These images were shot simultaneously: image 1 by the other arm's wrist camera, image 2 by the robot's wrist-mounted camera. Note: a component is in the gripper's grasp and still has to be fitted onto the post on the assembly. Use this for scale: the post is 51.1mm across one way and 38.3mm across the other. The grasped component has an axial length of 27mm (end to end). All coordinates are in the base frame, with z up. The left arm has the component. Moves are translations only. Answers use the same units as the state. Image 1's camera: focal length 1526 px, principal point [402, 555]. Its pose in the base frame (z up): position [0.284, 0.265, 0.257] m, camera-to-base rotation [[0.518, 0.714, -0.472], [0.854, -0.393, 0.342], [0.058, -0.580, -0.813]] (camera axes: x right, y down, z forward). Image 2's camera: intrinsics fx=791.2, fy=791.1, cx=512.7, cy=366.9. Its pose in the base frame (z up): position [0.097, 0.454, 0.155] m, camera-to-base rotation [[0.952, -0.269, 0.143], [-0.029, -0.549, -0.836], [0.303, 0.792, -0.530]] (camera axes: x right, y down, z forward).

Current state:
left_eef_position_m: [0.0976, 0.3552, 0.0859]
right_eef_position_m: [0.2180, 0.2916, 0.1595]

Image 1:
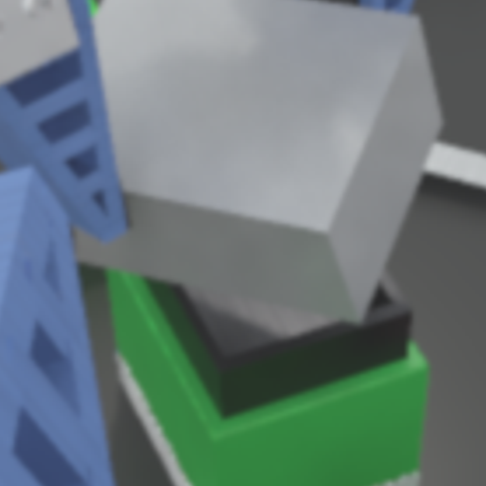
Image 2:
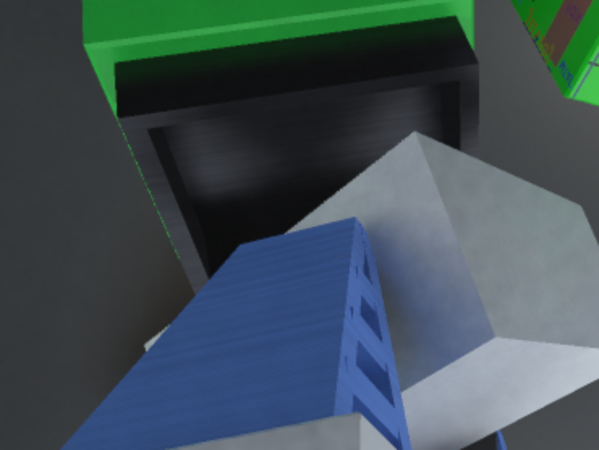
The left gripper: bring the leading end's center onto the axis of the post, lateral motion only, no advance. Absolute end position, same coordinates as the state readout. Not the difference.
[0.0942, 0.3571, 0.0859]
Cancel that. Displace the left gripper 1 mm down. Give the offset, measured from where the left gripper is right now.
[0.0000, 0.0000, -0.0010]
